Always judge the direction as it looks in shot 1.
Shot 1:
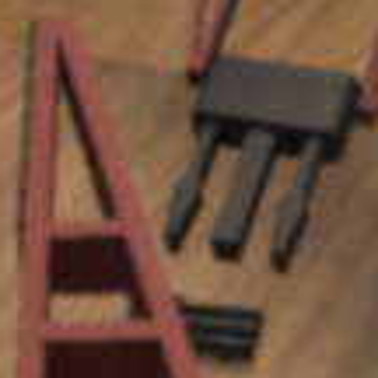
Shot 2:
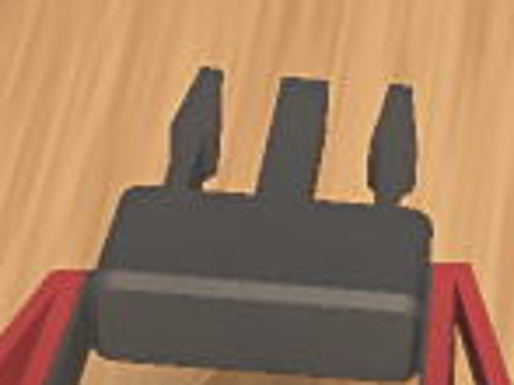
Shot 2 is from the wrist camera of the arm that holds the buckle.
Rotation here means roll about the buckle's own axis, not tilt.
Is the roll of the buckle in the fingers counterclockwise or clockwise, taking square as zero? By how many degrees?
Counterclockwise, 7°
